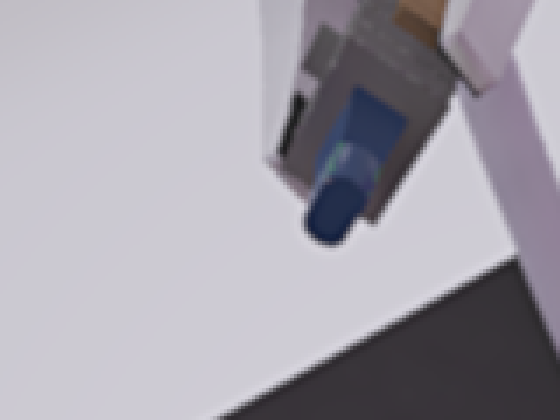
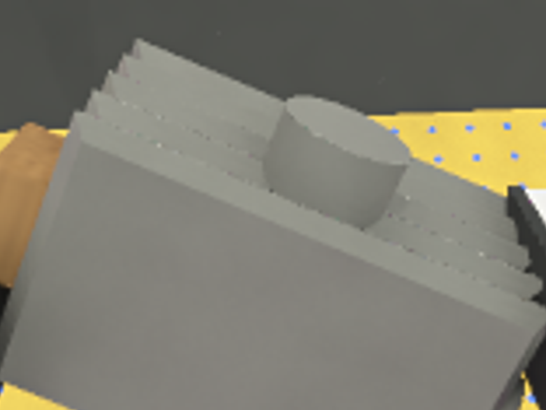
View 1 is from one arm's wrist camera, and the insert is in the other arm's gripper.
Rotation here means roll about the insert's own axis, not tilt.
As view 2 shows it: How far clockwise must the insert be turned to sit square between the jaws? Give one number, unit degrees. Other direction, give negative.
-23
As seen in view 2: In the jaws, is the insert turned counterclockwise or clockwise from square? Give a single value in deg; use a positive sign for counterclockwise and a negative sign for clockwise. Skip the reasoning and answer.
-23
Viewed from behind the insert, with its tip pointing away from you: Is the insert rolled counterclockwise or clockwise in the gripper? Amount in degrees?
23° clockwise
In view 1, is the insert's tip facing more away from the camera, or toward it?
toward
